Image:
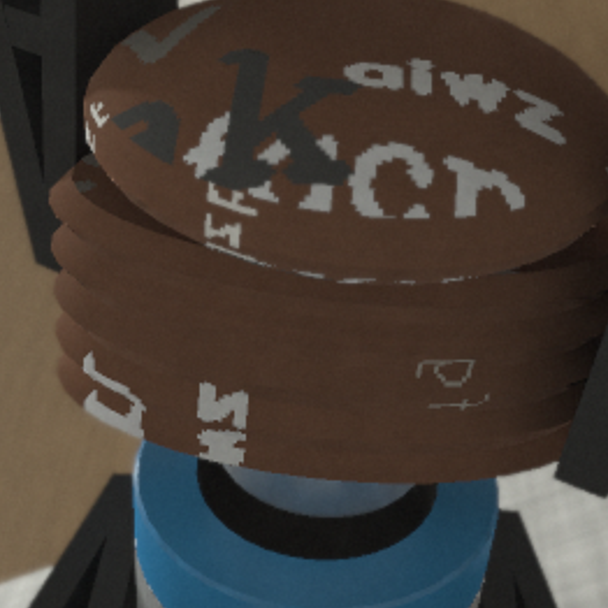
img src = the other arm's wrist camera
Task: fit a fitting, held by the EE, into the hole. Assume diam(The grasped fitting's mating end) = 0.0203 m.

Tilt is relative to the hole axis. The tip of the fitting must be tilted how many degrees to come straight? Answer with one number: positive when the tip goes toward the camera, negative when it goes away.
-1.6°
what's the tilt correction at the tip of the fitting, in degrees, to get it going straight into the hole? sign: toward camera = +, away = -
-1.6°
